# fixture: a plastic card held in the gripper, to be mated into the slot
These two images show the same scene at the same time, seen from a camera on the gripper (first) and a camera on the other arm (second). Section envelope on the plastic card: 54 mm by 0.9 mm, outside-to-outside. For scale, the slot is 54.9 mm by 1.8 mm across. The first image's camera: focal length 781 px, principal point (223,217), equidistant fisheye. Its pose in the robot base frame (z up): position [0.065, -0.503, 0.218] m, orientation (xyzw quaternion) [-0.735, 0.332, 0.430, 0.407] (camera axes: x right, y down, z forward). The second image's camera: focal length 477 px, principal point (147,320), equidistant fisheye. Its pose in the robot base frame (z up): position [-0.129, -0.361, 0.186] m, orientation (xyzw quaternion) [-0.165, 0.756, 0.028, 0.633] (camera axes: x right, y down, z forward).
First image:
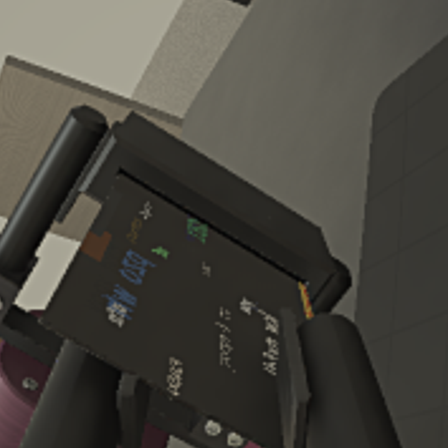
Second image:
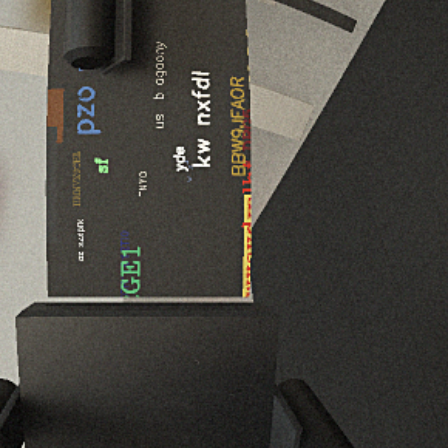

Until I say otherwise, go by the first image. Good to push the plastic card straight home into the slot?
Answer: Yes. It's lined up and straight, so guide it straight in.
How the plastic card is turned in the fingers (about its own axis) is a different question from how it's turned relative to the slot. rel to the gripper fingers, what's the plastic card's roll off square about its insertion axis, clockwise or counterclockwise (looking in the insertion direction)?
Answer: clockwise
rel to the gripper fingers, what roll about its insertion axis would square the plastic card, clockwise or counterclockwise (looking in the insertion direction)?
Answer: counterclockwise
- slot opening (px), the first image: (213,230)
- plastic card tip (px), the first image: (213,232)
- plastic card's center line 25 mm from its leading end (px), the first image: (211,267)
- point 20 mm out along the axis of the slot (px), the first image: (212,256)
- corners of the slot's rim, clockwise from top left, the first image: (122,170), (305,281), (301,287), (119,176)
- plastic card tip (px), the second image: (148,296)
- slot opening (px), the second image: (149,304)
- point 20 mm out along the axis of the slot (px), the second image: (149,229)
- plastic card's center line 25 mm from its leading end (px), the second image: (148,201)
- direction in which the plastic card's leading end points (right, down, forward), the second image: [0.00, 0.98, 0.18]
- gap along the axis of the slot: 2 mm
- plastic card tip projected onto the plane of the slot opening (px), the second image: (148,304)
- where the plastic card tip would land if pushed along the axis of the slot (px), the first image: (213,229)
